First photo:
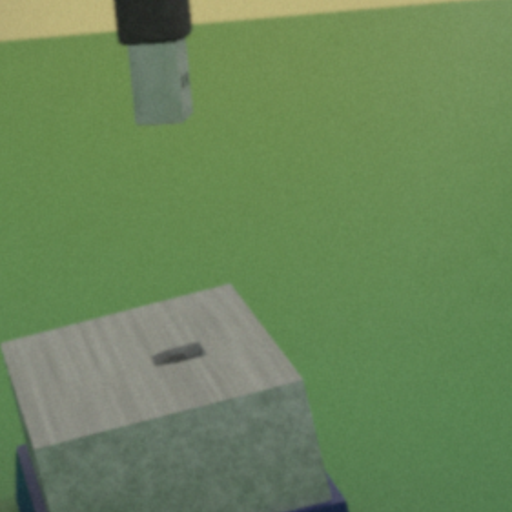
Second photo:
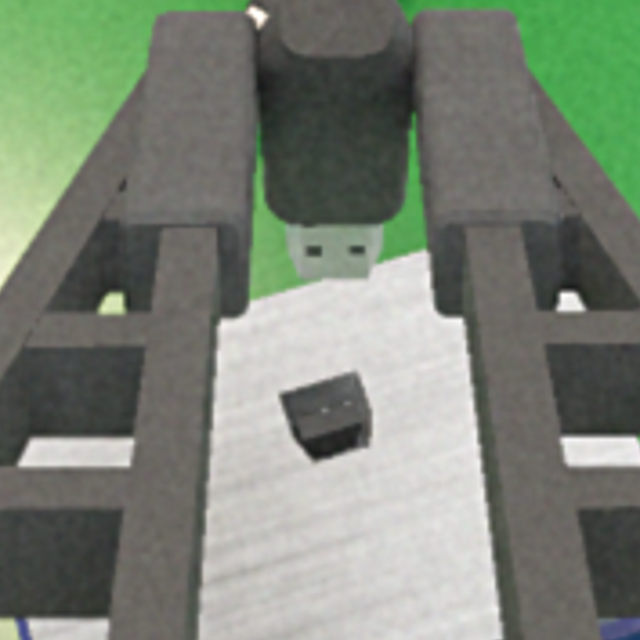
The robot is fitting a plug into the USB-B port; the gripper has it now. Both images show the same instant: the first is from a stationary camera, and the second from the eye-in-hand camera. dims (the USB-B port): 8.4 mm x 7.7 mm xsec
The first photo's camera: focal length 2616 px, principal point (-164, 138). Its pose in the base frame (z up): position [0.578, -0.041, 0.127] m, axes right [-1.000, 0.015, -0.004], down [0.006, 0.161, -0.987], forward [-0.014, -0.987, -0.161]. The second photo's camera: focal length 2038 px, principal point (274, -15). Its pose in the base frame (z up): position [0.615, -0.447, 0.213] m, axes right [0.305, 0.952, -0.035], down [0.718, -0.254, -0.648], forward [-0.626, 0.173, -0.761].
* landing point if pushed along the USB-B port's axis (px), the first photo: (218, 344)
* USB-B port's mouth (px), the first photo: (178, 354)
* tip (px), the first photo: (163, 120)

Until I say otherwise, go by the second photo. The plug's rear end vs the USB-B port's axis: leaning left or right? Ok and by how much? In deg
left, 5 degrees
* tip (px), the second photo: (334, 241)
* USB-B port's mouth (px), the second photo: (330, 418)
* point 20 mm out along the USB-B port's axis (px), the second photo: (345, 360)
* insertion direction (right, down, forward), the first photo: [0.25, 0.95, 0.16]

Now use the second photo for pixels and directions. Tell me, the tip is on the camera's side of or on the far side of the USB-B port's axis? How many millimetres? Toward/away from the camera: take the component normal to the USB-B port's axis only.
far side, 5.3 mm
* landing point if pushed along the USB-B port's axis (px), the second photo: (310, 358)

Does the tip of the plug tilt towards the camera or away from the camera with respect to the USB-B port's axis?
towards

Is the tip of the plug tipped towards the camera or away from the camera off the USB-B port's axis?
towards

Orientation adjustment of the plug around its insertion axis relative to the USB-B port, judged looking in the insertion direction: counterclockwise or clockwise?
counterclockwise

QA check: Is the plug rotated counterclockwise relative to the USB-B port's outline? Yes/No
No
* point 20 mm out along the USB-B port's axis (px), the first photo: (146, 226)
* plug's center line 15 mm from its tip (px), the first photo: (153, 18)

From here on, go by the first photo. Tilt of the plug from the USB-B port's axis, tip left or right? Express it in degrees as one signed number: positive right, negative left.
-8

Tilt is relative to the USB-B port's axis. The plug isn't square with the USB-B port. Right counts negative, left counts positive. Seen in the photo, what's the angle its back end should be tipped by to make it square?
8°

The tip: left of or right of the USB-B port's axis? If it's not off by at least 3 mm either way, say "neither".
right
